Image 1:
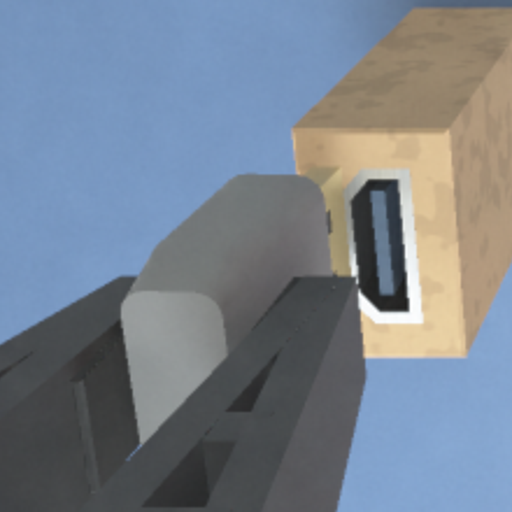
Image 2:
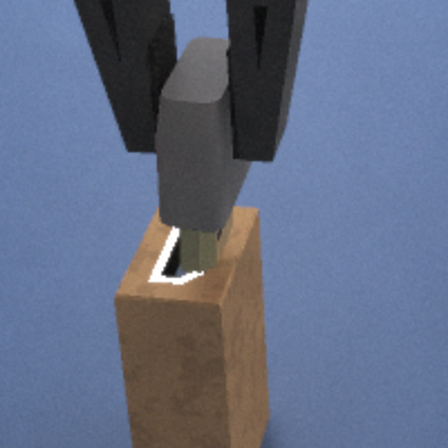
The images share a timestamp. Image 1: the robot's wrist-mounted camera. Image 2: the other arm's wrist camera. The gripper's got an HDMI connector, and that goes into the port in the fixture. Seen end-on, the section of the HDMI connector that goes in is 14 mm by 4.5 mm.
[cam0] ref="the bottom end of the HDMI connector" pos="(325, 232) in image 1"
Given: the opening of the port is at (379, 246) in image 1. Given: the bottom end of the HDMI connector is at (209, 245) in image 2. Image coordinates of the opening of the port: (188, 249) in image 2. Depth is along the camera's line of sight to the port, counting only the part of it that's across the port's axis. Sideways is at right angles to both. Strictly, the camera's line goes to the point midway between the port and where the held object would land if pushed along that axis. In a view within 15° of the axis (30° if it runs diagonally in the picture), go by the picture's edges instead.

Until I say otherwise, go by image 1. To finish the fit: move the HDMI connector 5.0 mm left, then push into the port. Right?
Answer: No. That move goes the wrong way. Move the HDMI connector 5.0 mm right. Then guide it straight in.
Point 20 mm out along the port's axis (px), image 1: (306, 353)
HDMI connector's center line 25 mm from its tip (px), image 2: (205, 88)
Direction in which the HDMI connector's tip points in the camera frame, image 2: [0.01, 0.83, 0.56]
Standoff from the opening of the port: 3.2 mm
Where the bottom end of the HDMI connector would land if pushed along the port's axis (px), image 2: (210, 263)
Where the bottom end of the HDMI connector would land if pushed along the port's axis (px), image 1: (336, 218)

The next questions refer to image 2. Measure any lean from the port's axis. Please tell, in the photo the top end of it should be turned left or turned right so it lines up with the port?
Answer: left

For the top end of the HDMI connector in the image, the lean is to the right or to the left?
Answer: right

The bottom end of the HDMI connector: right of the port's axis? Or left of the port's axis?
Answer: Right

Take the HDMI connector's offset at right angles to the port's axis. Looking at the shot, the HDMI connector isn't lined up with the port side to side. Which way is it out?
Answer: Right
